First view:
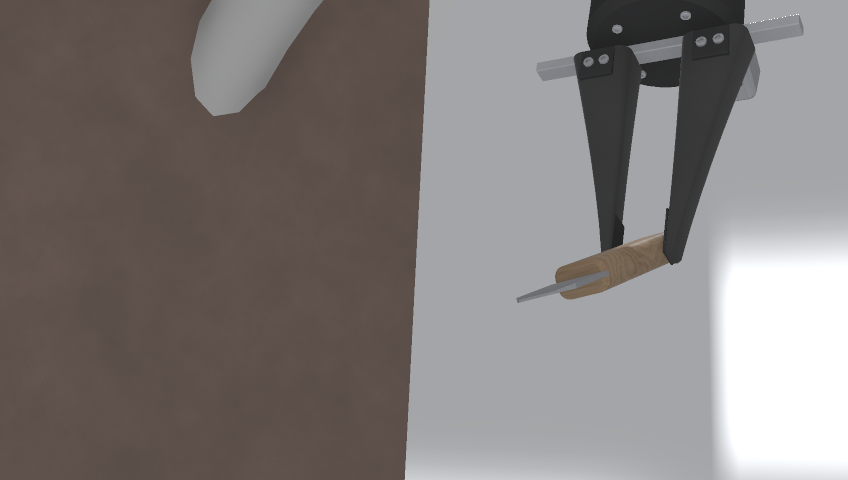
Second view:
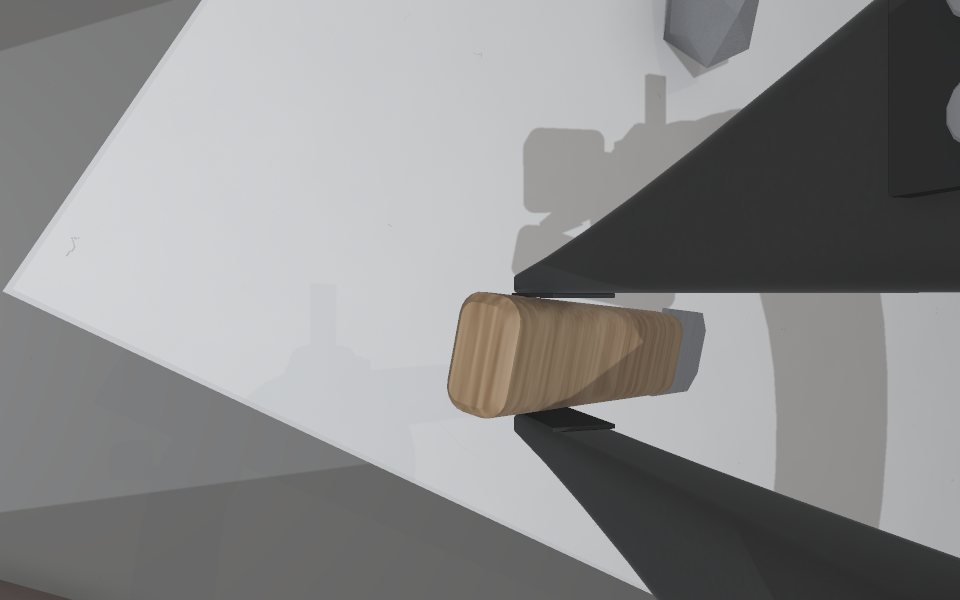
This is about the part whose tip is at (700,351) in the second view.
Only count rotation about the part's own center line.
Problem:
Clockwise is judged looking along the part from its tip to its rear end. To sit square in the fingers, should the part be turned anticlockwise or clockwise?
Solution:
clockwise

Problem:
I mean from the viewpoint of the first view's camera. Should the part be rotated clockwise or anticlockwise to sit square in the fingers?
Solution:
clockwise

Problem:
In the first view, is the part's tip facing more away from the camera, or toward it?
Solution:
toward

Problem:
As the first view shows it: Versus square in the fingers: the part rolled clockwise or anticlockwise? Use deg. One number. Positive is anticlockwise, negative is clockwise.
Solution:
10.1

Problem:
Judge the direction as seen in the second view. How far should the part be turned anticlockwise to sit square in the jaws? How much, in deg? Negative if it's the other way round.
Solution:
10.1
